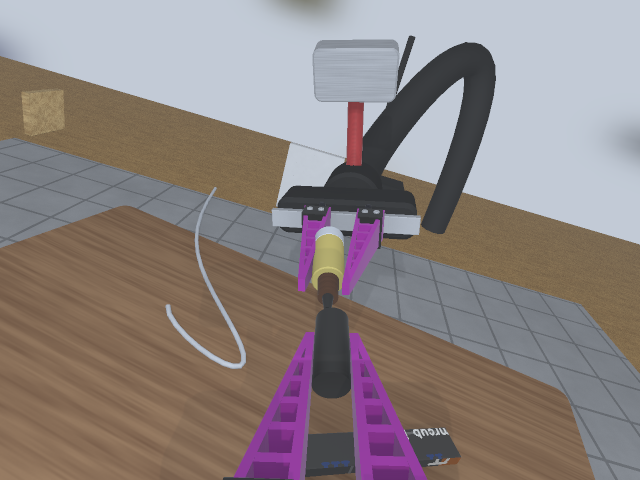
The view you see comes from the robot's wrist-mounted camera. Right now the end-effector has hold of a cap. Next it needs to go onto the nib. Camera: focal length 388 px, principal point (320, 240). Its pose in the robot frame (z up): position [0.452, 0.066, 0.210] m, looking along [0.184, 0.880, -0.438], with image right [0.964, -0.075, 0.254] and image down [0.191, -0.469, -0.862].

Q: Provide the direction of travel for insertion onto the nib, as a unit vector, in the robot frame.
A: [0.09, 0.99, 0.07]

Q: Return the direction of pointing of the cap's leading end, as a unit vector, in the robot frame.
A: [0.09, 0.99, 0.07]

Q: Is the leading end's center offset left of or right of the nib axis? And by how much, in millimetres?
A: Right, 2.2 mm

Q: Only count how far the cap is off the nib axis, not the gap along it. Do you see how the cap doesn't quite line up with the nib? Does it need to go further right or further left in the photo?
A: It needs to go further left.

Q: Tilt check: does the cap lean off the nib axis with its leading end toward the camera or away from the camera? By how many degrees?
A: 0°

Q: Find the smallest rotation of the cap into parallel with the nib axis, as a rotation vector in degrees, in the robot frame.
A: [0, 0, 0]

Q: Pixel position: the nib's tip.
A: (327, 309)

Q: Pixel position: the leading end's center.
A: (332, 319)

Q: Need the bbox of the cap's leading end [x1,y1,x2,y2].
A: [315, 307, 348, 331]

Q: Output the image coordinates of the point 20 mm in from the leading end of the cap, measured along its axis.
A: (331, 352)

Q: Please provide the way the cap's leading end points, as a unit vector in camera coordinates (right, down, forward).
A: [0.03, -0.51, 0.86]

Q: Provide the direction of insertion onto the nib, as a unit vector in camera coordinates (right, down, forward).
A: [0.03, -0.51, 0.86]

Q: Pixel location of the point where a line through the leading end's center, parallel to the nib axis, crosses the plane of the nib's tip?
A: (332, 309)
